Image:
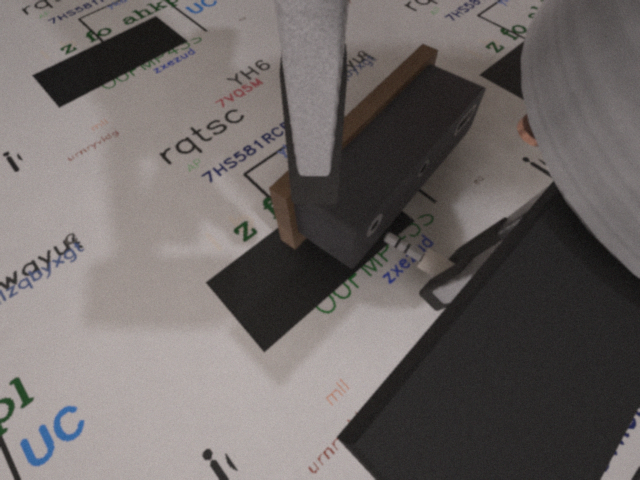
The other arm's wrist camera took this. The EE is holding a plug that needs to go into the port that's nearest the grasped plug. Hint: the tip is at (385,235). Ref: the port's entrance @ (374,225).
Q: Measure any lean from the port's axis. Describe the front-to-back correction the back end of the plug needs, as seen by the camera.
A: Leaning toward the camera
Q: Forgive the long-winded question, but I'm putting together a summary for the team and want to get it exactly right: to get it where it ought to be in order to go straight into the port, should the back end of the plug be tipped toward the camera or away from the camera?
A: Toward
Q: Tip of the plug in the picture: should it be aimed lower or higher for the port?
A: higher
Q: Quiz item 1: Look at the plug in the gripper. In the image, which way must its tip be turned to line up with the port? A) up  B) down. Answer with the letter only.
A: A
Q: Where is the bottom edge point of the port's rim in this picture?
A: (371,230)
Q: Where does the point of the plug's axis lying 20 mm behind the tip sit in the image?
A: (439,267)
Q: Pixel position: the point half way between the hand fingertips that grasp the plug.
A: (448,278)
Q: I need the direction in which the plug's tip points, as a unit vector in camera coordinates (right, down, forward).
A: [-0.84, -0.51, 0.19]
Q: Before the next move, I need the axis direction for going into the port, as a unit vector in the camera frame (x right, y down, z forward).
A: [-0.78, -0.53, 0.34]
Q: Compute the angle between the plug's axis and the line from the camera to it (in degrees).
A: 87 deg
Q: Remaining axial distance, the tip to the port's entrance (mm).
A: 4.6 mm
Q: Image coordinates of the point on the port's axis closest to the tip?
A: (386,232)
